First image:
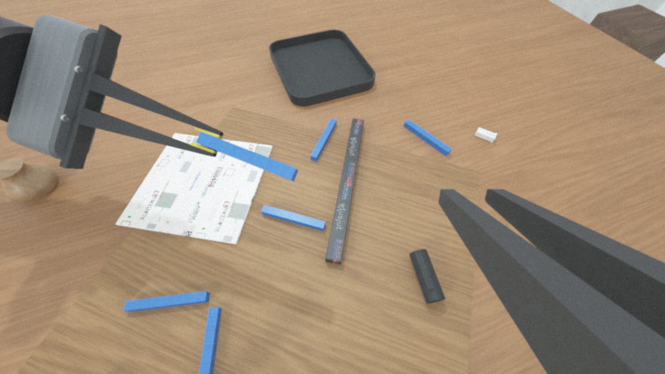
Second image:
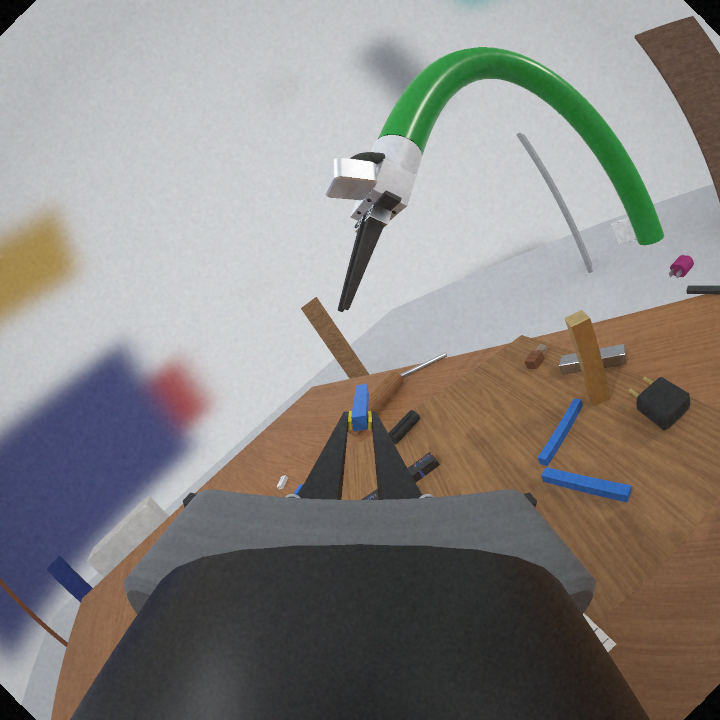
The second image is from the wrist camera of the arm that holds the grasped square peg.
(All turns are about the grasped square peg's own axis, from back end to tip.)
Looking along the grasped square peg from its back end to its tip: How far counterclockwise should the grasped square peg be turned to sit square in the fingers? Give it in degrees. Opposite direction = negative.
-10
